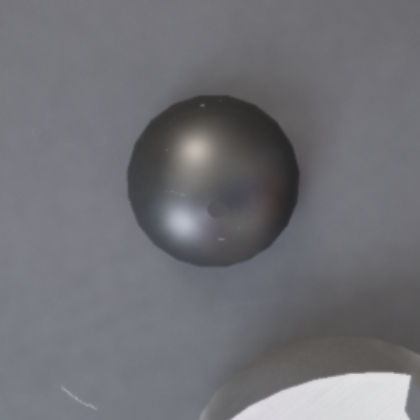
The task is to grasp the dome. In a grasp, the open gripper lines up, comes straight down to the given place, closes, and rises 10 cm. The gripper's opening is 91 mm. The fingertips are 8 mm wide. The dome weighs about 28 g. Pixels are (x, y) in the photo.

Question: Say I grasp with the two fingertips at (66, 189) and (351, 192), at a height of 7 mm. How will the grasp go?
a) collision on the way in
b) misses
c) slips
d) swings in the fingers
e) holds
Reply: e
